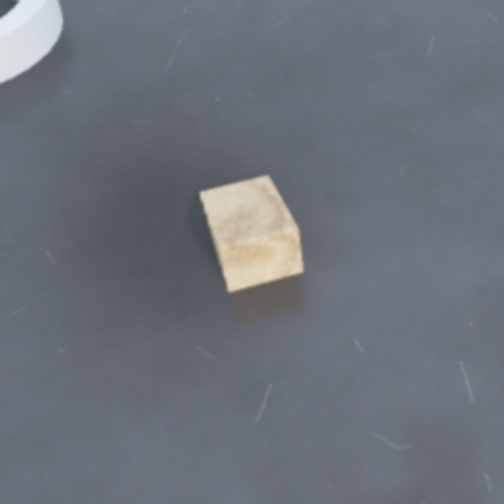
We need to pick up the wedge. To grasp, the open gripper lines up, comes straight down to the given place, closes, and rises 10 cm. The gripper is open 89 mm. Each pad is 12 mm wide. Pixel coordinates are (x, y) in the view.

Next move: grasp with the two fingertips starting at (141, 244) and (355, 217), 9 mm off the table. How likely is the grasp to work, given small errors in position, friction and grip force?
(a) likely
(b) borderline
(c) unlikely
a
